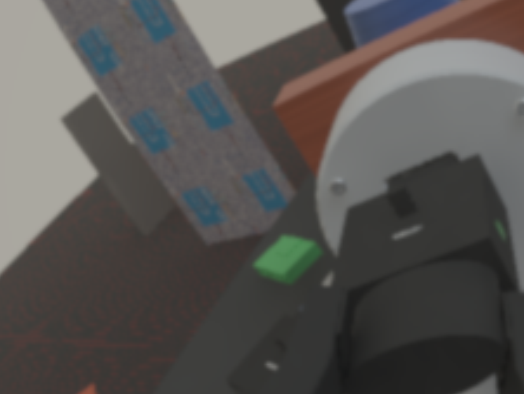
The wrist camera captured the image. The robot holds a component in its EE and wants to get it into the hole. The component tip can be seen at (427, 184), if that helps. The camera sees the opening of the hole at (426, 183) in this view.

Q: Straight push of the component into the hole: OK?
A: Yes. It's lined up and straight, so slide it straight in.

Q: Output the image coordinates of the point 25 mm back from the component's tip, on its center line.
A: (426, 224)

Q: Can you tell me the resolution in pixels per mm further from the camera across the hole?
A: 2.5

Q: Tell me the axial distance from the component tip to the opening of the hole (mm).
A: 0

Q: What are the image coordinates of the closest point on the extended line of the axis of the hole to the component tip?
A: (426, 183)

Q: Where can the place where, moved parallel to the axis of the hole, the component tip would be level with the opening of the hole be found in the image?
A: (427, 183)
